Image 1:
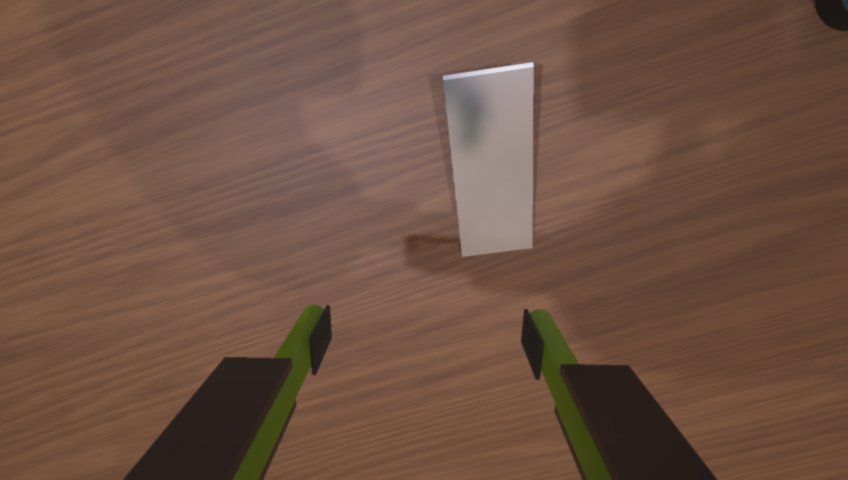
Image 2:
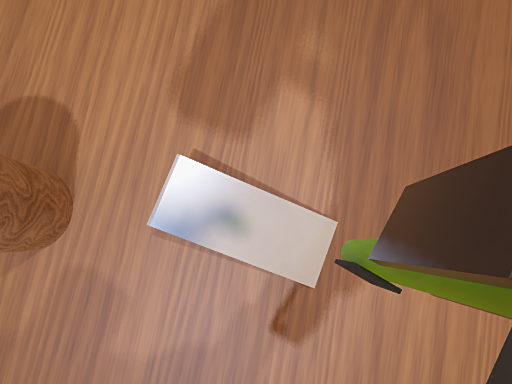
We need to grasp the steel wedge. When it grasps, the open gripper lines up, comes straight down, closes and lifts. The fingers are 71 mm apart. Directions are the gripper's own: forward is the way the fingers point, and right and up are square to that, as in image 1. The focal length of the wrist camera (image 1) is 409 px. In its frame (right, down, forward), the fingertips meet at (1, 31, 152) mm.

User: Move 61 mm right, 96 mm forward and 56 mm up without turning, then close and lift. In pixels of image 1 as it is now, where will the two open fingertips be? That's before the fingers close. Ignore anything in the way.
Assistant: (476, 148) and (604, 150)

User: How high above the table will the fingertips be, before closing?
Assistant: 15 mm

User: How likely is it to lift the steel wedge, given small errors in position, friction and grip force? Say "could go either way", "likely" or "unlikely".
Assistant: unlikely

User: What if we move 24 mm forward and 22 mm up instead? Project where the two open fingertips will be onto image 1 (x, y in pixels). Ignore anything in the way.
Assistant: (341, 244) and (514, 247)

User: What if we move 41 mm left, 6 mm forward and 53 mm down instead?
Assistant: (244, 423) and (410, 427)

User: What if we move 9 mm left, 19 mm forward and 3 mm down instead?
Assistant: (320, 305) and (489, 308)

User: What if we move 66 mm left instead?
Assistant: (155, 317) and (344, 321)

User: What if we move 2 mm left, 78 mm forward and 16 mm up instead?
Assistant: (358, 223) and (489, 225)

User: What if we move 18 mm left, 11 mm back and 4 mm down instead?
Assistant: (272, 345) and (475, 349)

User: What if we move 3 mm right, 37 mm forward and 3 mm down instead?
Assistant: (356, 288) and (510, 291)
